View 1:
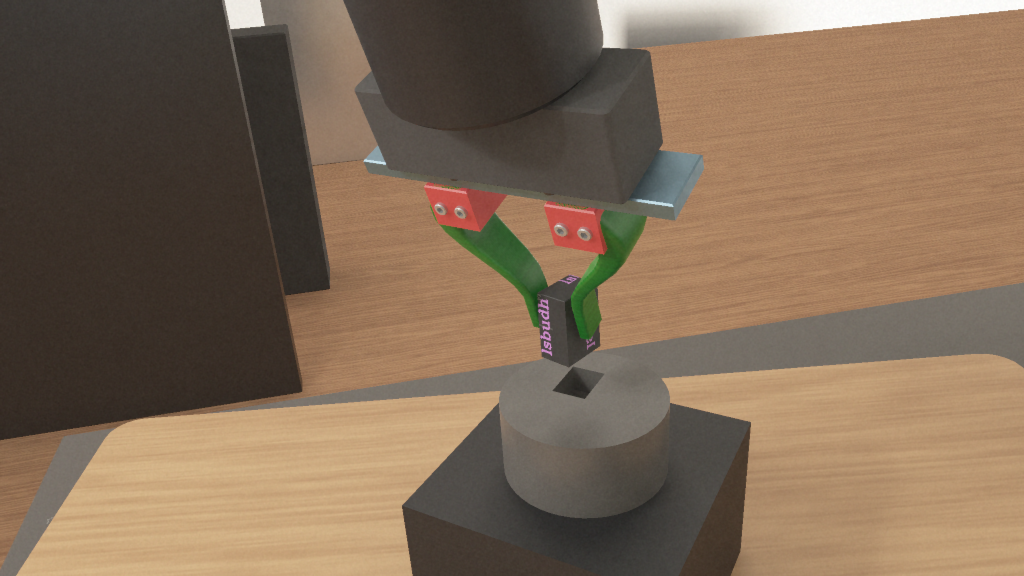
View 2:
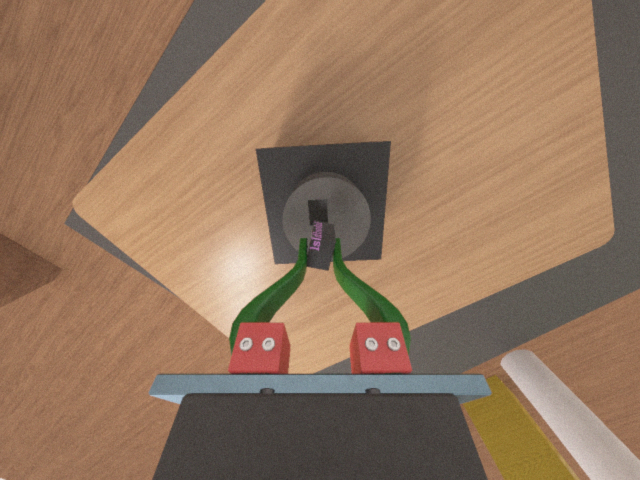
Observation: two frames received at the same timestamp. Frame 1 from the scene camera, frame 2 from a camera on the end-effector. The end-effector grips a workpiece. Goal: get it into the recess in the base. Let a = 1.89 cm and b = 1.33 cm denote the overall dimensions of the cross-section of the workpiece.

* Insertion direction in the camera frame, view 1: [0.06, 0.89, 0.44]
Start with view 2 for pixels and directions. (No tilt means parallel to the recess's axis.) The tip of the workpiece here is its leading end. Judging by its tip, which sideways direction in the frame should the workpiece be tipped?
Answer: Left
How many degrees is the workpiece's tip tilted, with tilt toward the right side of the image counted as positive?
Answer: 2°
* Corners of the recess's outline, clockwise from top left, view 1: (573, 366), (604, 373), (584, 399), (552, 390)
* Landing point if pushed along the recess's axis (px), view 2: (321, 224)
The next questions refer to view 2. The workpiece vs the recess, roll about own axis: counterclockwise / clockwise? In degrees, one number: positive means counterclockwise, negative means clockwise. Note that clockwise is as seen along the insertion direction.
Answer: -14
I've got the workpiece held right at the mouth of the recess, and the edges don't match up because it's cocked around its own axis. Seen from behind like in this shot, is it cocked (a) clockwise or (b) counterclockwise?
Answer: a
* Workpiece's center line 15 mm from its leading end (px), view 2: (320, 245)
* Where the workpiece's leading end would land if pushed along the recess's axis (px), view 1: (572, 395)
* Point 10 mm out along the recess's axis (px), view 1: (578, 360)
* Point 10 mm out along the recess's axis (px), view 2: (318, 217)
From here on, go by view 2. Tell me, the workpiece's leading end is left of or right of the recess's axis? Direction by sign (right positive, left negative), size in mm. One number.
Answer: 2.2
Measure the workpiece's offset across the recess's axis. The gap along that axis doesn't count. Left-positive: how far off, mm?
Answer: -2.2 mm
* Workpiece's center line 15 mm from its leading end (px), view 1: (569, 317)
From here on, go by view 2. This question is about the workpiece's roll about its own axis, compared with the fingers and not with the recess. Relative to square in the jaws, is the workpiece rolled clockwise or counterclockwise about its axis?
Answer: Clockwise
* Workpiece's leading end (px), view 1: (571, 352)
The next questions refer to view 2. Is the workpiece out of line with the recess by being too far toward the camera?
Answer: No
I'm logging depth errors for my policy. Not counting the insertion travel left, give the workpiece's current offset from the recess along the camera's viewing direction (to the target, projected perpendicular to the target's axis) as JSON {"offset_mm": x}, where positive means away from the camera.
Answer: {"offset_mm": 9.4}
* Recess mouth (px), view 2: (318, 212)
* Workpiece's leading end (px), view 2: (321, 235)
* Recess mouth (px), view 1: (578, 382)
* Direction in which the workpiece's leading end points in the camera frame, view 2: [0.03, -0.42, 0.91]
